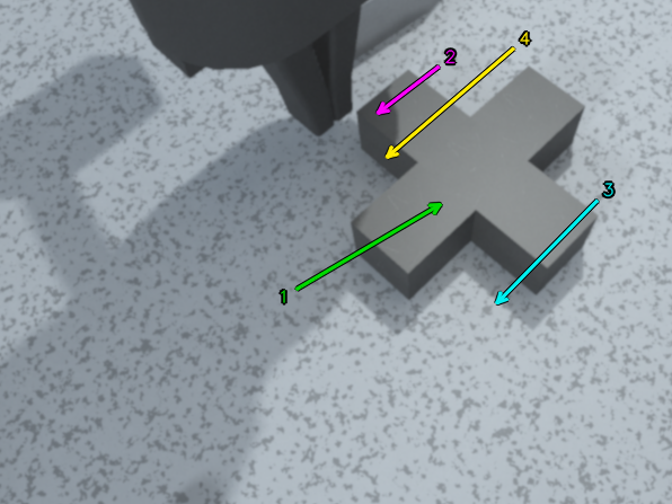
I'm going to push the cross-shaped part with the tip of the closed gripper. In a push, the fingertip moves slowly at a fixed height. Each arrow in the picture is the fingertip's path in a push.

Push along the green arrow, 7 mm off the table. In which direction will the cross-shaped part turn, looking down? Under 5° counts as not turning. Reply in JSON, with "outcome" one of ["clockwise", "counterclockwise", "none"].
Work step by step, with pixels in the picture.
The push goes from (297, 288) to (439, 204).
In the picture, it goes mostly right.
The center of mass is at (470, 179). Projected to the push's height, it's at (469, 186).
The push's line passes through the center of mass.
Pushing right, through the center of mass, slides it with almost no turn.
Answer: {"outcome": "none"}
